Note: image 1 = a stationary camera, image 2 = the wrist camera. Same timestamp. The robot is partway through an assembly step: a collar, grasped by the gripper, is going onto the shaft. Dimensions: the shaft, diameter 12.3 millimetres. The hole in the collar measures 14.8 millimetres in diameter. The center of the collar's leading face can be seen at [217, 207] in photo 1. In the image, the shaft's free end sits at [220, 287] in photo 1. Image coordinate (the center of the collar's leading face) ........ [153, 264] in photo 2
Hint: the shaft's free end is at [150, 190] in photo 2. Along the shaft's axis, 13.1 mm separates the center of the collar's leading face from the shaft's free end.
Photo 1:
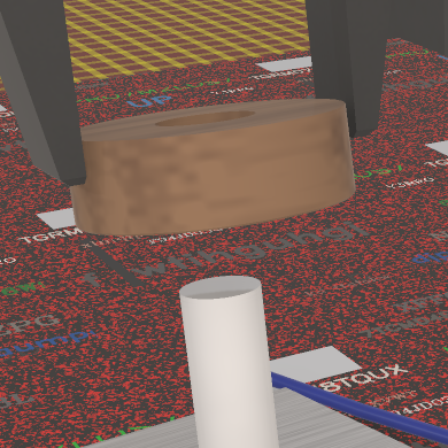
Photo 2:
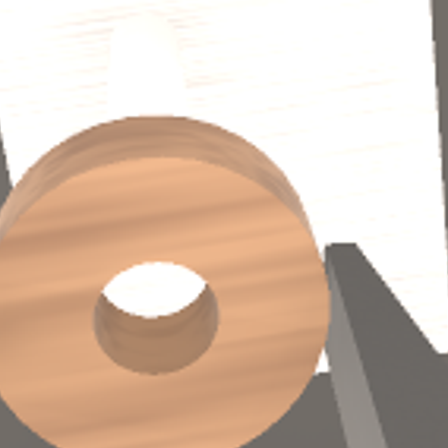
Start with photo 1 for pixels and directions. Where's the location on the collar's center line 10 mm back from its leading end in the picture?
[208, 140]

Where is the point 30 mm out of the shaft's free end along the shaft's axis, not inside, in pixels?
[197, 91]

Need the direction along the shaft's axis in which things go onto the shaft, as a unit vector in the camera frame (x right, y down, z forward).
[0.06, 0.96, 0.28]

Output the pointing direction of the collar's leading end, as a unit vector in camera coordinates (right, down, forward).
[0.10, 0.97, 0.21]

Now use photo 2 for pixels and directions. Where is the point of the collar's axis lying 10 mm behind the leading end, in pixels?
[155, 305]

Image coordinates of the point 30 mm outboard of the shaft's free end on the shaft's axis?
[157, 321]

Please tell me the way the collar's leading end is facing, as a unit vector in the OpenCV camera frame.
[-0.10, -0.28, 0.95]

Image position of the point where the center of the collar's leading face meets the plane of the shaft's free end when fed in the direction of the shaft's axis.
[150, 212]

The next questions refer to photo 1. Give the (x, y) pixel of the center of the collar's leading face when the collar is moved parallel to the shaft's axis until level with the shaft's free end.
[227, 292]

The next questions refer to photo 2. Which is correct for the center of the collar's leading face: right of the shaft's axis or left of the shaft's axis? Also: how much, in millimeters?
0.2 mm left

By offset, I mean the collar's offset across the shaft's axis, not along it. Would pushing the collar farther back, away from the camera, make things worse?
Yes

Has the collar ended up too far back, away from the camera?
Yes
